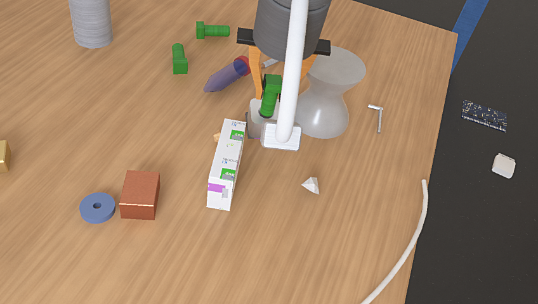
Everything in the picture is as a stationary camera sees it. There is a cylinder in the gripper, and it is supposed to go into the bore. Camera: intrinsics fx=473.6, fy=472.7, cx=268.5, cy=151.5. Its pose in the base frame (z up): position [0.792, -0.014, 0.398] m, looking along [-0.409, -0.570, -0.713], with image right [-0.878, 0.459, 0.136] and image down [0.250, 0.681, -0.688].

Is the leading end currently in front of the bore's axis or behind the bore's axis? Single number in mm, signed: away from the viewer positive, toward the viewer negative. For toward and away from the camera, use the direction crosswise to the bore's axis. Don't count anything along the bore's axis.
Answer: -4
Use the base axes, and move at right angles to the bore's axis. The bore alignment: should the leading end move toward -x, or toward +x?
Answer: -x
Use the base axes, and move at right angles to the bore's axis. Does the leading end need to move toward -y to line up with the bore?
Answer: Yes
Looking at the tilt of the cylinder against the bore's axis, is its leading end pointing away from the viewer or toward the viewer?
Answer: Toward
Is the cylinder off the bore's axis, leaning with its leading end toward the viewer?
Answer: Yes
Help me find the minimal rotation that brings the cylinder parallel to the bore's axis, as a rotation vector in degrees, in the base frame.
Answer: [-9, 5, 0]
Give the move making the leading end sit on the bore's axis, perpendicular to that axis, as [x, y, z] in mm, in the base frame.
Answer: [-2.3, -3.8, 0.9]
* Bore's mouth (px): (266, 112)
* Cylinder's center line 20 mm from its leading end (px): (269, 99)
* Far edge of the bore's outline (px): (267, 106)
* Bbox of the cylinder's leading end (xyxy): [261, 108, 272, 116]
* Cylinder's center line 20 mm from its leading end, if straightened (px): (269, 101)
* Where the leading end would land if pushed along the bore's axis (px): (266, 115)
